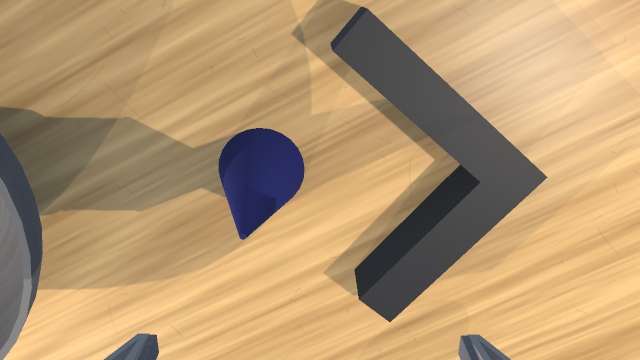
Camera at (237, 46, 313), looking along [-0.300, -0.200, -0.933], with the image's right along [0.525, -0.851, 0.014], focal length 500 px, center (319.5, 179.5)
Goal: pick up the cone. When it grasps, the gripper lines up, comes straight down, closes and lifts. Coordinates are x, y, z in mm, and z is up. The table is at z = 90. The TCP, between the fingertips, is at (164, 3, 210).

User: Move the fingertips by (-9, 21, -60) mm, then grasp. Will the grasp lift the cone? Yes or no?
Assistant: Yes

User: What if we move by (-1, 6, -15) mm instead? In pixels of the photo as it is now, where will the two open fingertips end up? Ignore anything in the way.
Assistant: (151, 299) and (424, 300)

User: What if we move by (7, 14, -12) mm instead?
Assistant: (133, 271) and (421, 272)

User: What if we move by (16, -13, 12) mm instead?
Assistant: (226, 351) and (561, 352)

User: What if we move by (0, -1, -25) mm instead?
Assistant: (186, 288) and (439, 289)
